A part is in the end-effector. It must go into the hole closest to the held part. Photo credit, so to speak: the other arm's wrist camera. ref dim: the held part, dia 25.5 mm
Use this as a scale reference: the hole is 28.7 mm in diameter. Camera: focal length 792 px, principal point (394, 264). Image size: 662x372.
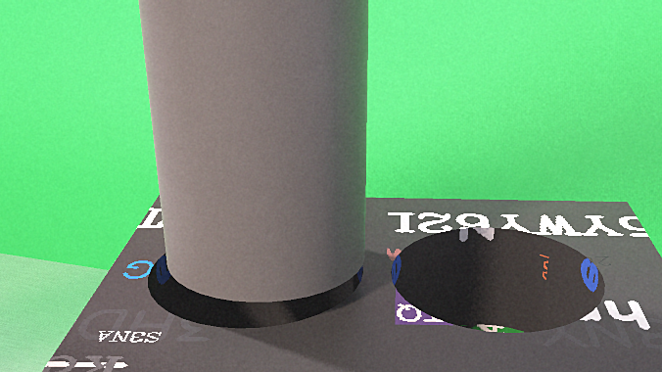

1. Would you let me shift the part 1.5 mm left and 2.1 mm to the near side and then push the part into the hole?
Not yet. That move goes the wrong way. Shift the part 1.5 mm left and 2.1 mm to the far side. Then guide it straight in.
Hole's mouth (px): (257, 270)
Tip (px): (267, 254)
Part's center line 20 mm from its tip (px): (260, 104)
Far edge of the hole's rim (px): (254, 224)
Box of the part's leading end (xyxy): [168, 216, 364, 301]
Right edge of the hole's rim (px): (362, 262)
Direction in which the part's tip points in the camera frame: [-0.03, 0.89, 0.45]
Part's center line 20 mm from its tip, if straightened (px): (257, 106)
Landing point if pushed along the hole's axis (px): (269, 276)
